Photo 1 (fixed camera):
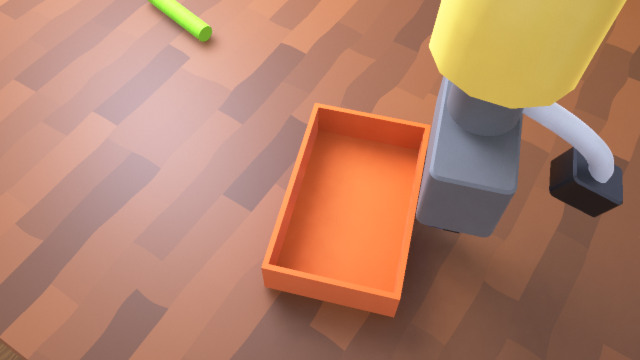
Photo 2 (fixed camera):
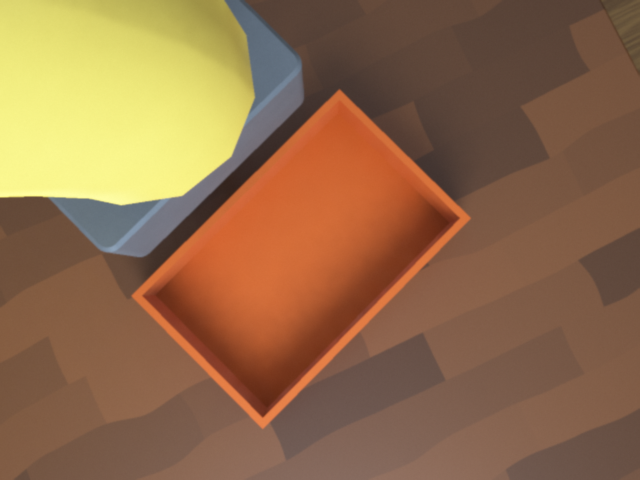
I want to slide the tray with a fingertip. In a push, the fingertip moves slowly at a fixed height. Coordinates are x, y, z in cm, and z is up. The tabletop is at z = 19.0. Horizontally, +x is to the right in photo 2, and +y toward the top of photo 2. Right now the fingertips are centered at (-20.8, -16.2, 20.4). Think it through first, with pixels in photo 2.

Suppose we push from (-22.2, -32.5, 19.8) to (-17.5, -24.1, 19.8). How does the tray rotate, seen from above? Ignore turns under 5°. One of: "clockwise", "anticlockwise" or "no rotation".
Center of mass: (302, 258)
Path: (189, 463) to (273, 311)
The line of the push goes through the center of mass.
That leaves almost no lever to turn it.
Answer: no rotation
